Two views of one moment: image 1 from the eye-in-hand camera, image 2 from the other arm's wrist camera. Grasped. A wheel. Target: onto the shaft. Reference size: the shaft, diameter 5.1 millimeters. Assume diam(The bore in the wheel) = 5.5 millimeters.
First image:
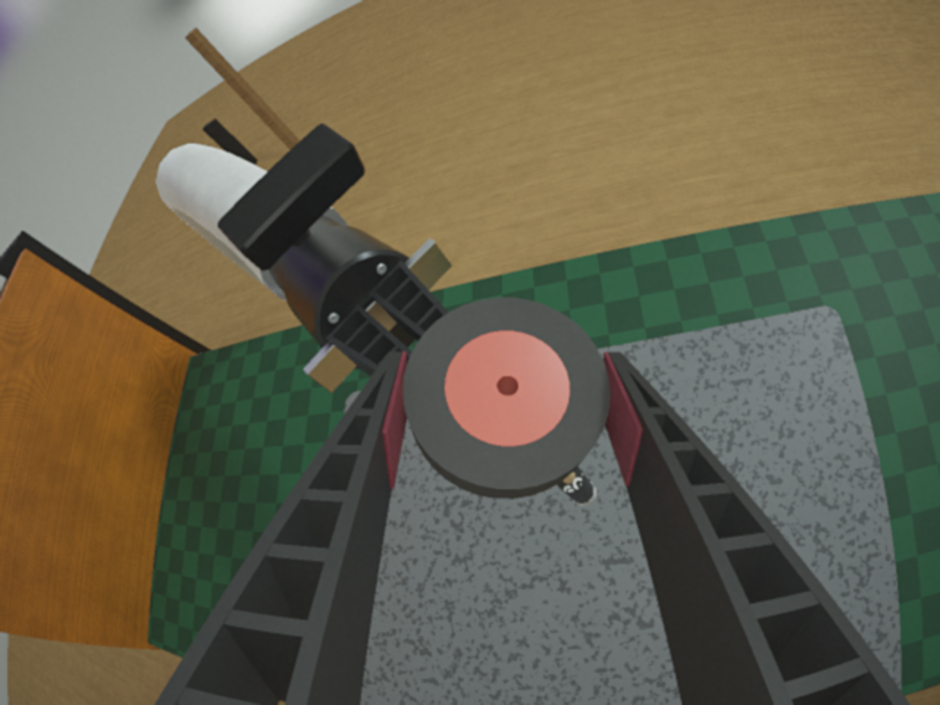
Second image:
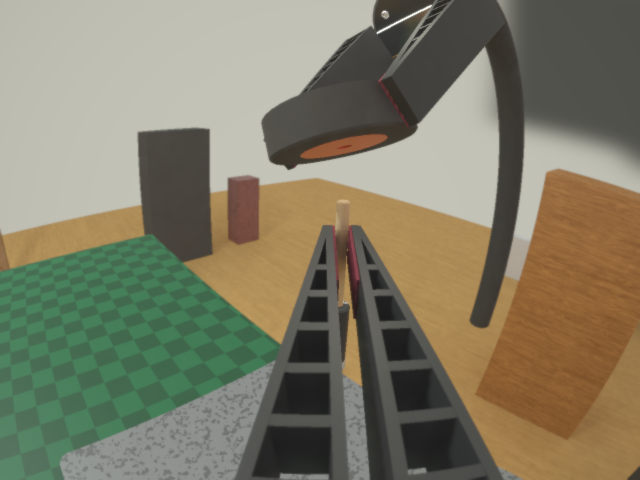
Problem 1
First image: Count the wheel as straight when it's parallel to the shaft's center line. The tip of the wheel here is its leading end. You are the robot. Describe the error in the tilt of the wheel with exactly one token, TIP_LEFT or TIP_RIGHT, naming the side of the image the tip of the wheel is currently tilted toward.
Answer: TIP_LEFT

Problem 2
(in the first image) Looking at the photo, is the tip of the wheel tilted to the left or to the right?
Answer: To the left.

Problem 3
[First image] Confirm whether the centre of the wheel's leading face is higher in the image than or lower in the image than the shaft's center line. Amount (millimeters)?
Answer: higher, 6.3 mm

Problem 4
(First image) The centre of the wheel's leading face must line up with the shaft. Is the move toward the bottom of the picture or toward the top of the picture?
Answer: down
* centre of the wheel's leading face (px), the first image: [504, 405]
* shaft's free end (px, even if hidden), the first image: [540, 446]
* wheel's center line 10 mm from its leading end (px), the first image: [506, 391]
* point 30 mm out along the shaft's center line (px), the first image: [510, 414]
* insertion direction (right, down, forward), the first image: [0.37, 0.43, 0.82]
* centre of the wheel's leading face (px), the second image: [344, 147]
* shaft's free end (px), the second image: [343, 201]
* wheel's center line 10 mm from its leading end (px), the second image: [337, 119]
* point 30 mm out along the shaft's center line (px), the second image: [347, 121]
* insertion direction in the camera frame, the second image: [-0.03, 0.93, 0.35]
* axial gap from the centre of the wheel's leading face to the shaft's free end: 21.1 mm
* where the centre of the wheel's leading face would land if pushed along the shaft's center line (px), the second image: [341, 206]
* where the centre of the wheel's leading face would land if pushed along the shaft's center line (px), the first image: [525, 428]

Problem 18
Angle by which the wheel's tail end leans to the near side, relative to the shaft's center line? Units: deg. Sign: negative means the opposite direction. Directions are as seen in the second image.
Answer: -14.8

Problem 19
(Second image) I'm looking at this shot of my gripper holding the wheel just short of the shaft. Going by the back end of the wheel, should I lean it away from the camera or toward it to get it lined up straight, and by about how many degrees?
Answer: Toward the camera, 14.8°

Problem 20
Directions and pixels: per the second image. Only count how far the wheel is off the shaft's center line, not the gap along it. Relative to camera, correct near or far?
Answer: Far
